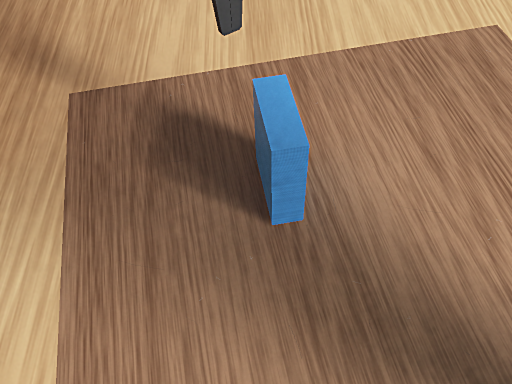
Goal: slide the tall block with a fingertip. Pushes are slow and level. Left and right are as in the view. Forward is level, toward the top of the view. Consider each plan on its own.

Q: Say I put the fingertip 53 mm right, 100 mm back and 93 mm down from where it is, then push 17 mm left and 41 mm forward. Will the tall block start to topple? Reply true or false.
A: false

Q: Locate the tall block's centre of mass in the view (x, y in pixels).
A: (278, 152)

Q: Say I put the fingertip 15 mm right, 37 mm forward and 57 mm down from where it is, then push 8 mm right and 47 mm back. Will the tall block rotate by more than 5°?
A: No.

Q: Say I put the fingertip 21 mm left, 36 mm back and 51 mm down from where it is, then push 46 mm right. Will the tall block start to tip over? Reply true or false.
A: true

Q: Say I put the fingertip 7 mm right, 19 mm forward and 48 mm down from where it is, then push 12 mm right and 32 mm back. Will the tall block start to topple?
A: No.
